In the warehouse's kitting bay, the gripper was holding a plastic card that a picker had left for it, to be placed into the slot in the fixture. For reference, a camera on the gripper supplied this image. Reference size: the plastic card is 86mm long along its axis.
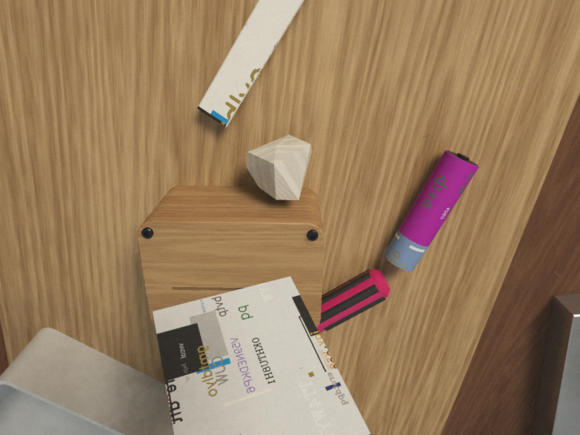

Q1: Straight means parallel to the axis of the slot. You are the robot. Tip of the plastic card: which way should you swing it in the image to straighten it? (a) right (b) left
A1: a
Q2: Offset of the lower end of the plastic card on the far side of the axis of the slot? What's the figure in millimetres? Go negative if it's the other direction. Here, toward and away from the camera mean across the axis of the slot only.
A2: -18.6
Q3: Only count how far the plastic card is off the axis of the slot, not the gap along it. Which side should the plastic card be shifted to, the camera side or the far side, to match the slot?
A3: The far side, 18.6 mm.
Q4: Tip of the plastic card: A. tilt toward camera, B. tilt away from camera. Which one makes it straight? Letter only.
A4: B
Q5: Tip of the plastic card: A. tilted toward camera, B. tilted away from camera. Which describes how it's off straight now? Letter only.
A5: A
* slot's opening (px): (230, 289)
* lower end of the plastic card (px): (225, 293)
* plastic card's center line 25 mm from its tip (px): (243, 347)
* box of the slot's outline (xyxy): [173, 286, 286, 291]
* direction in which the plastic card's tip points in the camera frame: [-0.36, -0.63, 0.69]
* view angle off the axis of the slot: 34°
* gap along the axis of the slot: 30.8 mm
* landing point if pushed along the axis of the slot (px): (235, 254)
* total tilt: 28°
